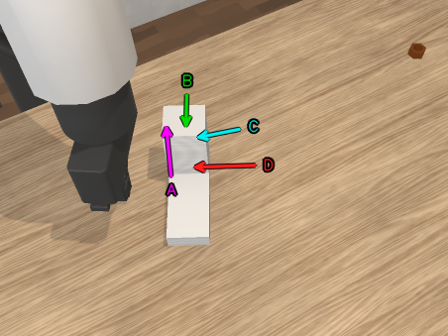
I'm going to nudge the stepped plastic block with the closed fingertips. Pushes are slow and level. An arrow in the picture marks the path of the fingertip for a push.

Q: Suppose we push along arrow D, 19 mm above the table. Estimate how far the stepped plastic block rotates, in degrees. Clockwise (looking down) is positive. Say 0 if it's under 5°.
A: 0
